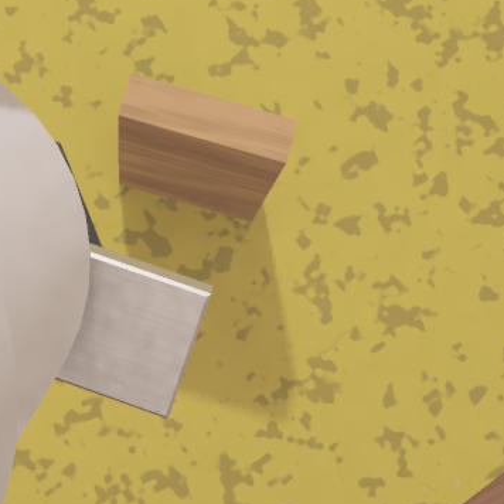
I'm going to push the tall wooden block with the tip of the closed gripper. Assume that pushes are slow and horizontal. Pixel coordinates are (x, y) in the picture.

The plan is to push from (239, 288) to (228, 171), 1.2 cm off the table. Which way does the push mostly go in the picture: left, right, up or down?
up

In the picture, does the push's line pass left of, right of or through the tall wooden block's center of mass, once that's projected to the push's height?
Right of it

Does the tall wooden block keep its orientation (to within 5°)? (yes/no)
no
